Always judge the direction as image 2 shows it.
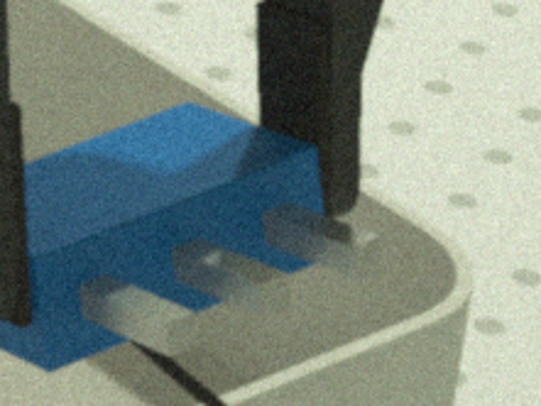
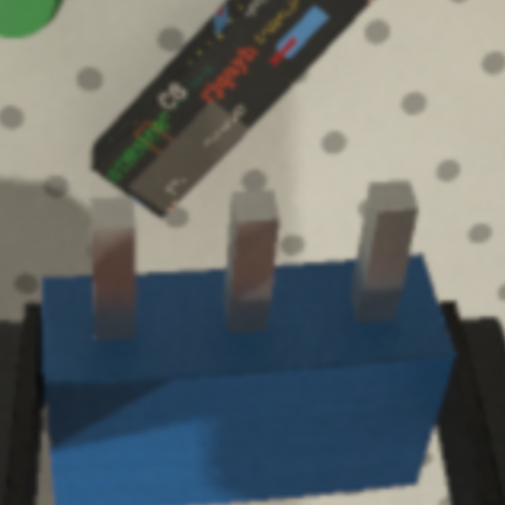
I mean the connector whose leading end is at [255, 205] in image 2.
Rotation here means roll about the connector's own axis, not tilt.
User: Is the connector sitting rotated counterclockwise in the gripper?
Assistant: yes
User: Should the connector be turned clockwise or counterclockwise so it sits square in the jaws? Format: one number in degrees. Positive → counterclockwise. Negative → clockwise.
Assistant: -5
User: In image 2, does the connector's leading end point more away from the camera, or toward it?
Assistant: toward
